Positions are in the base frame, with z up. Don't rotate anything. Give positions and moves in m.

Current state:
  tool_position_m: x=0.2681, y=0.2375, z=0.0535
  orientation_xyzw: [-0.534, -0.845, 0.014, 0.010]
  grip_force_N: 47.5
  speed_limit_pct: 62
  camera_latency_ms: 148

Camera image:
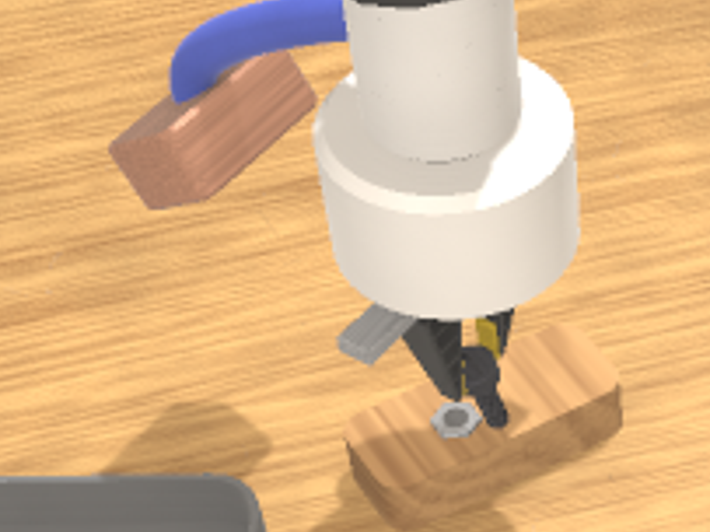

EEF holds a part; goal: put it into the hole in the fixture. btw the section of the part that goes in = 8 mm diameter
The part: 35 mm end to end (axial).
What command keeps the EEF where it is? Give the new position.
x=0.2681, y=0.2375, z=0.0535

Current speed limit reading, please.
62%
